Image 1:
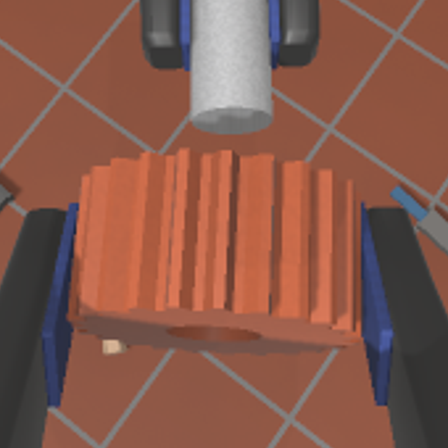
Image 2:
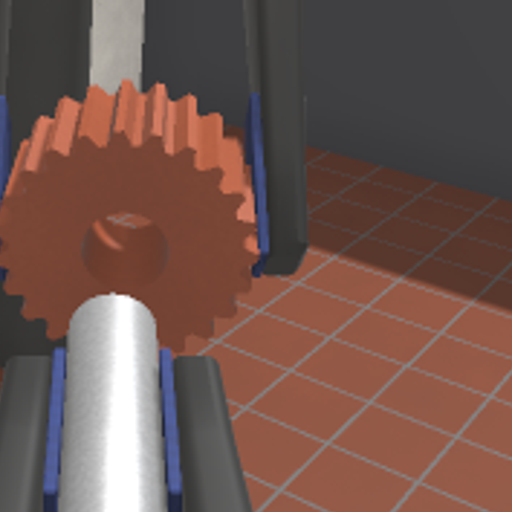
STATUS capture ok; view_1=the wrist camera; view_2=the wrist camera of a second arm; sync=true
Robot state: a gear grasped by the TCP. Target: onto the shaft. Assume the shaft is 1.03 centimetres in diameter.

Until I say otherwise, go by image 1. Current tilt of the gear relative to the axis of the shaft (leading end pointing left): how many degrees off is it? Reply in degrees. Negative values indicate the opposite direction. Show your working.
Leading end at x=220, y=192
10 mm back along its center line: x=216, y=278
If it were straight, that would be at x=222, y=278
The difference has a component of 5.8 px left
At about 8.73 px/mm, that's 5.8 / 8.73 = 0.7 mm
Its back end leans asin(0.7 / 10) = 4° that way, so its leading end points right
Answer: -4
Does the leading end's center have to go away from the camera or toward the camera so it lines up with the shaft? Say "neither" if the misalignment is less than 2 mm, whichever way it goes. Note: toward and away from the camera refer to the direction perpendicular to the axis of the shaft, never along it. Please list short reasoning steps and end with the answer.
Image 1: leading end at x=220, y=192, shaft at x=232, y=121
Image 2: leading end at x=125, y=252, shaft at x=112, y=331
Let g be the gap along the axis, d the offset away from image 1's camera, and s the offset to the right in image 1
s ≈ -1.6 mm
In image 1 it looks 8.4 mm out along the axis: 0.94 g + 0.33 d = 8.4
In image 2 it looks 9.8 mm out along the axis: 0.56 g - 0.83 d = 9.8
Solving: g = 10.6 mm, d = -4.7 mm
Answer: Away
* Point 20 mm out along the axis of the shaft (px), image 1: x=235, y=280
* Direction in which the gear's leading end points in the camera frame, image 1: [0.05, -0.90, 0.43]
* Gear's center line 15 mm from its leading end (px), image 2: x=131, y=196
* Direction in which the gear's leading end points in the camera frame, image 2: [-0.07, 0.44, -0.90]
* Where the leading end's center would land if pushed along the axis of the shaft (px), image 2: x=125, y=298
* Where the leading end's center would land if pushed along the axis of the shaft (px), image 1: x=219, y=108
